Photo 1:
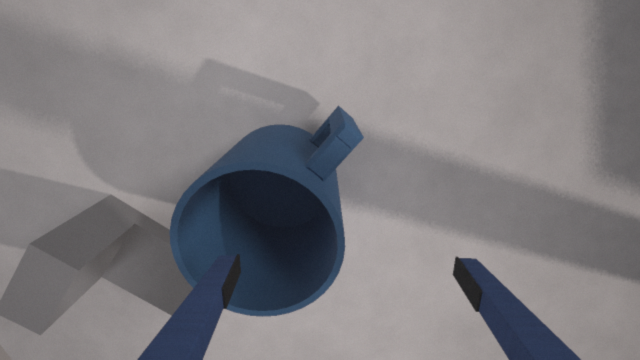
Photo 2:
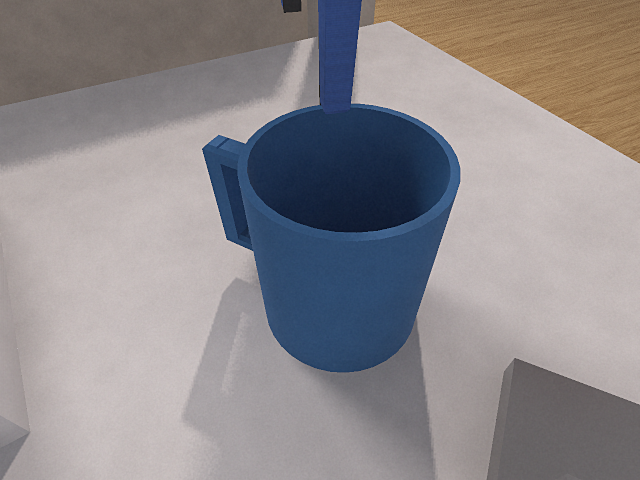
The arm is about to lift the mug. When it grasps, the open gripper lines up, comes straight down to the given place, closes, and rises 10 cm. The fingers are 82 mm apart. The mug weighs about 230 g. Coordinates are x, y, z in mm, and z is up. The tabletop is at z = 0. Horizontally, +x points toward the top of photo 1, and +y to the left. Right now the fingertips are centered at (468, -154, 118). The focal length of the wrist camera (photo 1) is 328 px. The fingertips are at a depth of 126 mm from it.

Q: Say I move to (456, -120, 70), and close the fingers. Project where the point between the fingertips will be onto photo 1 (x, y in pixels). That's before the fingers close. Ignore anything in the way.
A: (276, 231)

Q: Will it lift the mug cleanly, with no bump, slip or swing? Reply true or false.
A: false
